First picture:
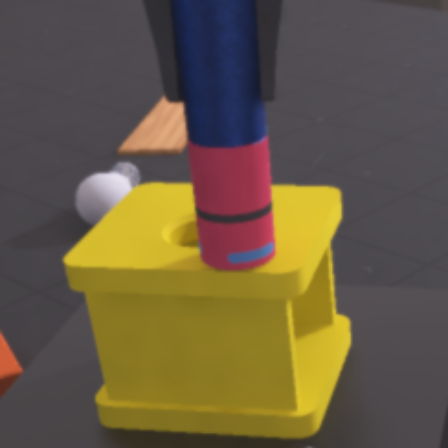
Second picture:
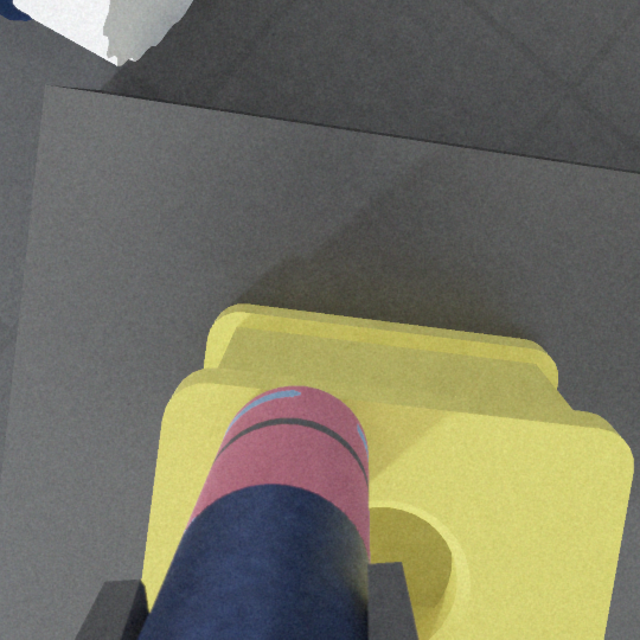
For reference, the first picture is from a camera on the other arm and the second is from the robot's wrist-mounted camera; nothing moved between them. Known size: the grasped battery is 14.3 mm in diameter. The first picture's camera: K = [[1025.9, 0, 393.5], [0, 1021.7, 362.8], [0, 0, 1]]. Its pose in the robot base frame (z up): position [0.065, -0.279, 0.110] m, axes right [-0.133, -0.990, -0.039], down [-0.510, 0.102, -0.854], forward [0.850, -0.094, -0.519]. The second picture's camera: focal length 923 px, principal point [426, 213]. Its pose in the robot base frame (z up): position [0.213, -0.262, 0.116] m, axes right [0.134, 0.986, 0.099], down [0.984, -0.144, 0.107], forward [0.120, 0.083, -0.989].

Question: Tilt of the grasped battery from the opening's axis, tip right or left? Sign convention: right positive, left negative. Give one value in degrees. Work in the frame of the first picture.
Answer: -2
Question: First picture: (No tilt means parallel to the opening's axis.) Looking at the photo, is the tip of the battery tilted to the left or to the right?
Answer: To the left.
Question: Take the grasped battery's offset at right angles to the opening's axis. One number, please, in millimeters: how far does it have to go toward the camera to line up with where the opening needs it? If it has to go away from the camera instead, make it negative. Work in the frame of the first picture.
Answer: -16 mm
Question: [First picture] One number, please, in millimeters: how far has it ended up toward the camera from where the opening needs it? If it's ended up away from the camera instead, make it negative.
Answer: +16 mm
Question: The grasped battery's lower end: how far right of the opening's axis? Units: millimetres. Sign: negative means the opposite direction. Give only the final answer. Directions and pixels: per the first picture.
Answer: 5
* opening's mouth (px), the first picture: [209, 228]
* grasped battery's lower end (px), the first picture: [238, 255]
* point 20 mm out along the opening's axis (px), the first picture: [195, 133]
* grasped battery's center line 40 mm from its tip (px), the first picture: [218, 43]
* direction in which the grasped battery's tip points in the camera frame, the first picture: [0.01, 0.86, 0.51]
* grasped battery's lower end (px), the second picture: [295, 455]
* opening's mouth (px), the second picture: [377, 590]
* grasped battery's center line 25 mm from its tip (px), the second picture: [269, 586]
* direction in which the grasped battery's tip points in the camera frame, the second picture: [-0.07, -0.11, 0.99]
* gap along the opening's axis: 0 mm
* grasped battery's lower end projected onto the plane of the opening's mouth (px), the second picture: [295, 453]
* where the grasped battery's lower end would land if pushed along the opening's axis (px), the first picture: [238, 257]
